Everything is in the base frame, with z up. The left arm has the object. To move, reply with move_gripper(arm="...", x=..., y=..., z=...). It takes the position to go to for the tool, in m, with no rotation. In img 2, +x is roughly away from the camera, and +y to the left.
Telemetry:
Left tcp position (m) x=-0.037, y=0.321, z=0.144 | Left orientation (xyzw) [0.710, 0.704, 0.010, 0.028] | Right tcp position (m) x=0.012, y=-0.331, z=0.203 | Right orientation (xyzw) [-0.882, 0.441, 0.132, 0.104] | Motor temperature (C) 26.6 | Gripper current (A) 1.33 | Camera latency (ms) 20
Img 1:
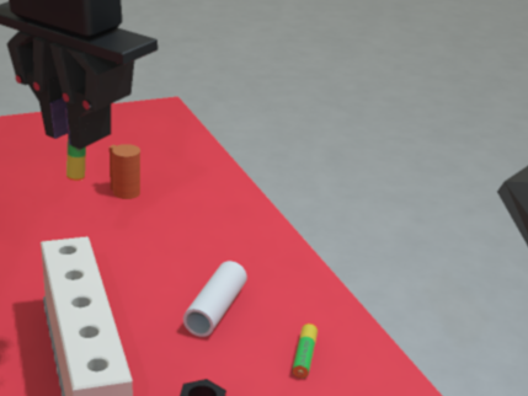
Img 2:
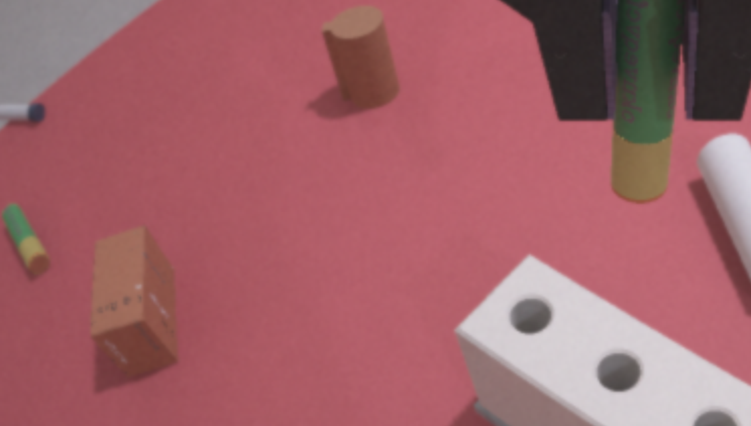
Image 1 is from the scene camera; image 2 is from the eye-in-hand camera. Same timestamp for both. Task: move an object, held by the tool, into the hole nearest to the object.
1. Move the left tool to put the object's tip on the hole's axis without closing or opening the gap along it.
move_gripper(arm="left", x=-0.039, y=0.325, z=0.144)
